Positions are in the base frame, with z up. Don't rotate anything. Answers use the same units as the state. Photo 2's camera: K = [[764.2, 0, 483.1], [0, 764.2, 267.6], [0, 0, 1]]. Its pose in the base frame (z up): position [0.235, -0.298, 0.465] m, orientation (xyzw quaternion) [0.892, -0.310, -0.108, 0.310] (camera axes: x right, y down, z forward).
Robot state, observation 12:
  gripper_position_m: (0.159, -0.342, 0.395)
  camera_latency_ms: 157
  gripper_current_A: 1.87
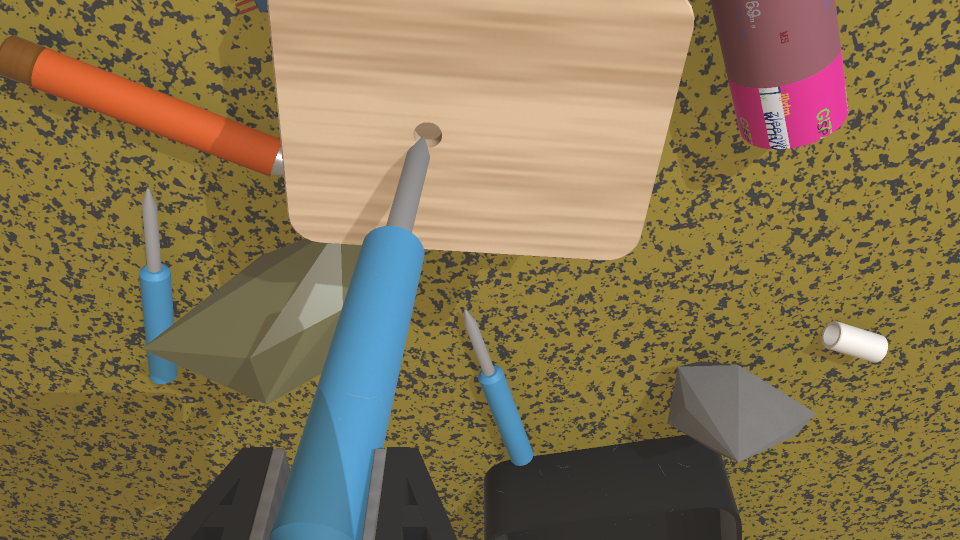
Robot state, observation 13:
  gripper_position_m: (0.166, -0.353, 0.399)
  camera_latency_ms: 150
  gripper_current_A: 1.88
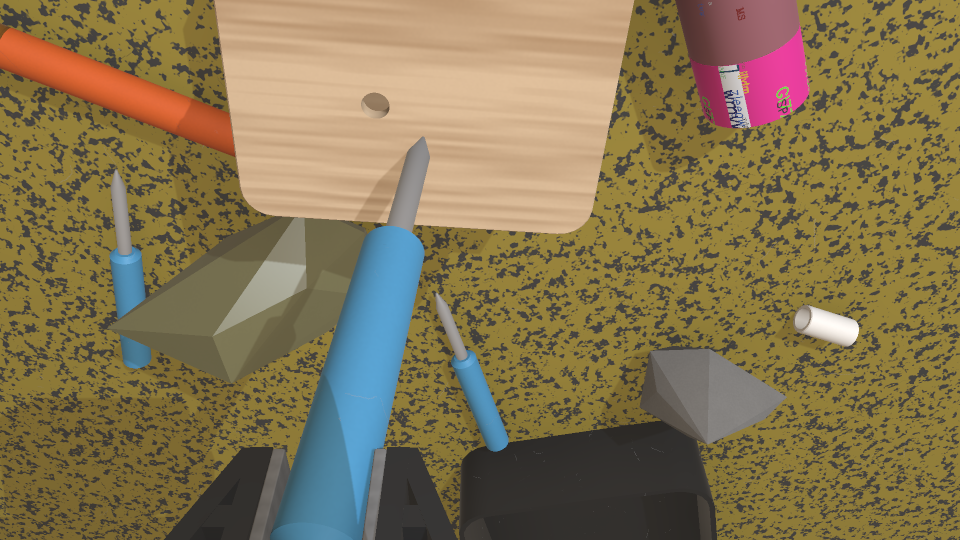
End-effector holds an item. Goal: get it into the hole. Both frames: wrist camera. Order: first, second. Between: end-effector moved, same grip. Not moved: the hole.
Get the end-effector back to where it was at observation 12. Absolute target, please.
(0.159, -0.342, 0.395)
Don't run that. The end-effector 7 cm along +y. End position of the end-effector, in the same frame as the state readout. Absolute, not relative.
(0.166, -0.283, 0.399)
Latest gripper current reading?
1.88 A
